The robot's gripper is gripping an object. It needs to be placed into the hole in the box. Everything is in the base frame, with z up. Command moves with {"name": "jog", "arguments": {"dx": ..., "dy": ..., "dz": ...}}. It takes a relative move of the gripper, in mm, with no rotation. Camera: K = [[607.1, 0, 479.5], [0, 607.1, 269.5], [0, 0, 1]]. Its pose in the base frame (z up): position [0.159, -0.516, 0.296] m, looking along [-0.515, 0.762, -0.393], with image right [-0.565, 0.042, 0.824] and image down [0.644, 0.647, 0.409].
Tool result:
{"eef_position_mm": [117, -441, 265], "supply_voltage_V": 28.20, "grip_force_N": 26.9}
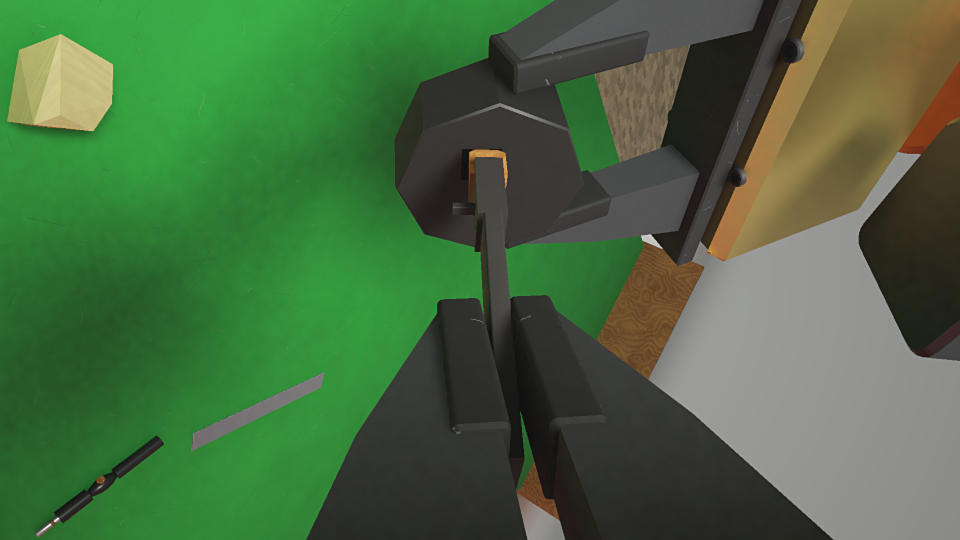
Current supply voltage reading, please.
28.20 V
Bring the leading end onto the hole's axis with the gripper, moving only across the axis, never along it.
{"name": "jog", "arguments": {"dx": 1, "dy": 2, "dz": -1}}
